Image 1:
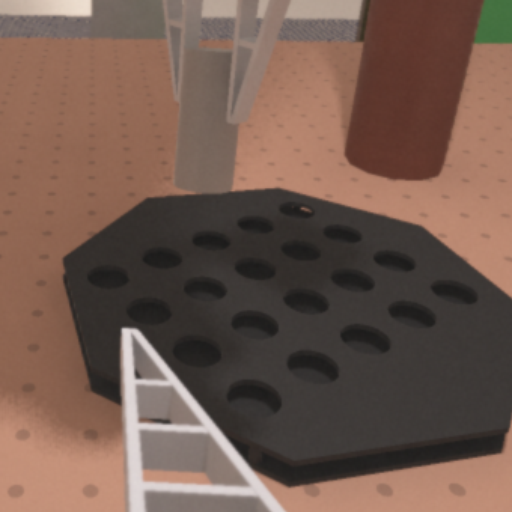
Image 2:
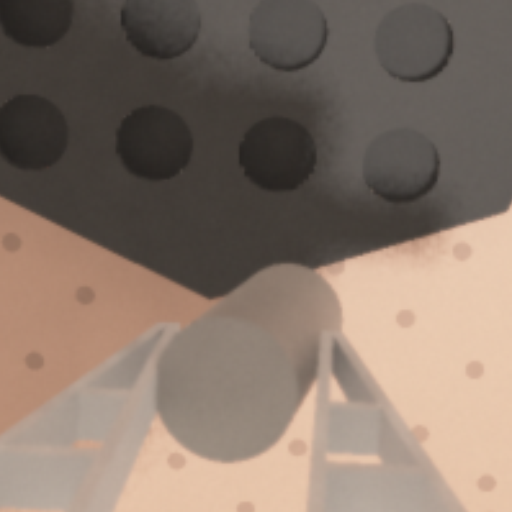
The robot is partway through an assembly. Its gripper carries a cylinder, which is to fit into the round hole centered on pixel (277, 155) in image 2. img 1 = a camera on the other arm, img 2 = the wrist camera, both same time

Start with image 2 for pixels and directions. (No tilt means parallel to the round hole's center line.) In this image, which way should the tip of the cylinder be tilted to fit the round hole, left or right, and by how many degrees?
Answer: Left, 7 degrees
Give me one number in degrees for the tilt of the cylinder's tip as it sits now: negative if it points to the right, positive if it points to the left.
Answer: -7°
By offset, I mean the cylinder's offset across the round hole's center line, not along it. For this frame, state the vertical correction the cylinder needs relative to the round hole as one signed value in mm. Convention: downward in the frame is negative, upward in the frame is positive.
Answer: +15.8 mm
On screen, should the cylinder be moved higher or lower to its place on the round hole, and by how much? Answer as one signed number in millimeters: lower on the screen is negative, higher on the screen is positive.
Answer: +15.8 mm
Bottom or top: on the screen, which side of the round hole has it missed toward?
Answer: bottom
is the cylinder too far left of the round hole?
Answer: no
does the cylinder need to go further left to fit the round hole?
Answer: yes
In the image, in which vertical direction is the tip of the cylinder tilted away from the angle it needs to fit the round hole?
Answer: Down
